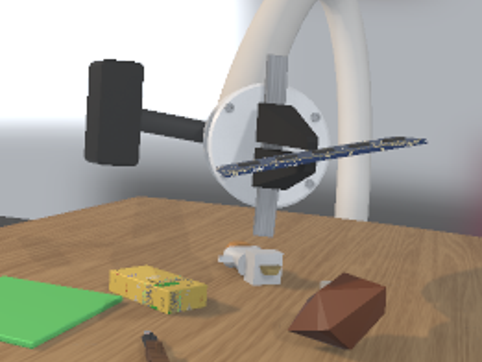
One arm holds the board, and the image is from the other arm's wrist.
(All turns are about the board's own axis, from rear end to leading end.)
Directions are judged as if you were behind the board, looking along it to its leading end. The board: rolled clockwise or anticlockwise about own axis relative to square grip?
clockwise

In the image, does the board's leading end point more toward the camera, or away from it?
toward

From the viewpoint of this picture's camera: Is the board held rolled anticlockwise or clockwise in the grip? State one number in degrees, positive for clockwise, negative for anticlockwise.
-15

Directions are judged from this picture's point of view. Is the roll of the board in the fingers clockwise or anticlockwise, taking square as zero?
anticlockwise
